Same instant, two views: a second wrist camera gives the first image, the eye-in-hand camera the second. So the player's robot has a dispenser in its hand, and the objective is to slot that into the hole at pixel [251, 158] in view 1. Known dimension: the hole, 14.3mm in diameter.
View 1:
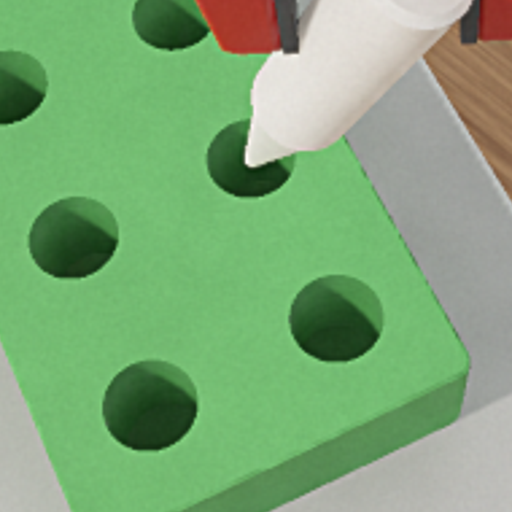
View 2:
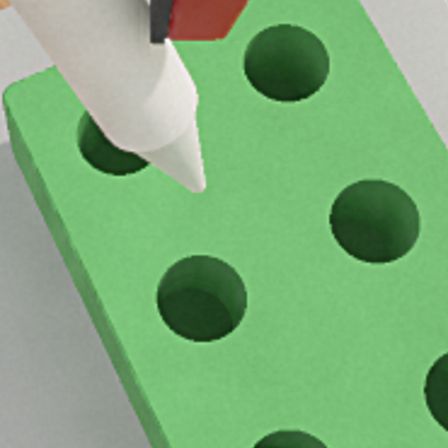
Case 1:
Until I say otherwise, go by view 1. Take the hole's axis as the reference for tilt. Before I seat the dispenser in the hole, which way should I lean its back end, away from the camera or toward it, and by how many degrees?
Away from the camera, by 13 degrees.
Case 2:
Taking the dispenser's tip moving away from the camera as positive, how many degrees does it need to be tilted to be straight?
-13°
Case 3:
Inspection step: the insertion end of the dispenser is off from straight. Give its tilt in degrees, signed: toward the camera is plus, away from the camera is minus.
-13°
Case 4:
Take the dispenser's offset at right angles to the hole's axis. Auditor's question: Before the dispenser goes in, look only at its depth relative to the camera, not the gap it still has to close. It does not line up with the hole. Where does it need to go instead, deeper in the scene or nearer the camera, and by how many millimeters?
Deeper in the scene, 11.7 mm
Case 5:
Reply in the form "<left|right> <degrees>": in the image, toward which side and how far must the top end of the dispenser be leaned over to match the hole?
left 19
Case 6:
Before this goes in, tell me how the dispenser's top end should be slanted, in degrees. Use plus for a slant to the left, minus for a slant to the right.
+19°
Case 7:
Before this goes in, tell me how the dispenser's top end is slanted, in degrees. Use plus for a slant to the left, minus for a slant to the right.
-19°
